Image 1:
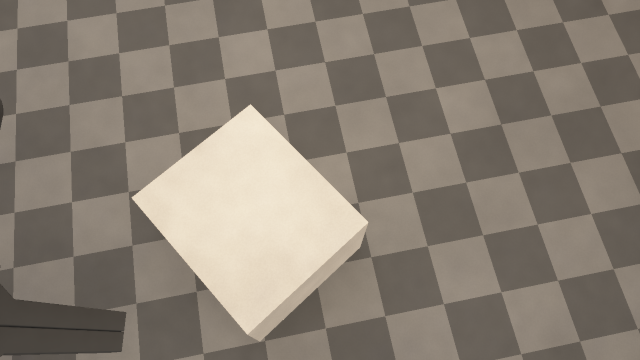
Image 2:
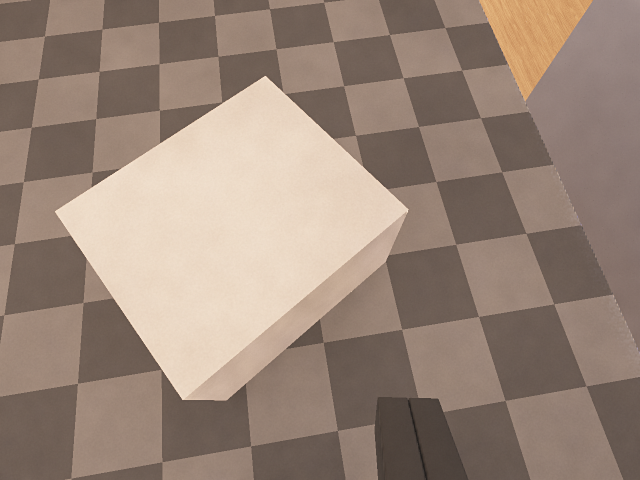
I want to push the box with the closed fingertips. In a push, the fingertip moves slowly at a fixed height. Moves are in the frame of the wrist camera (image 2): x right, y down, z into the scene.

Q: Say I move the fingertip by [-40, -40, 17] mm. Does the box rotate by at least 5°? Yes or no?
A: No

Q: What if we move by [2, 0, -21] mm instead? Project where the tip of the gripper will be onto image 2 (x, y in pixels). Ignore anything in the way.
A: [433, 452]

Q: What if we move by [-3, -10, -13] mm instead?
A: [403, 400]

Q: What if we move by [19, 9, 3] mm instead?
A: [463, 439]

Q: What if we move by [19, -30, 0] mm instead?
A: [468, 315]

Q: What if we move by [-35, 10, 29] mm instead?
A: [296, 407]

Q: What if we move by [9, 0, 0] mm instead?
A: [434, 415]

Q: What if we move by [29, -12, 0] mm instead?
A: [503, 374]
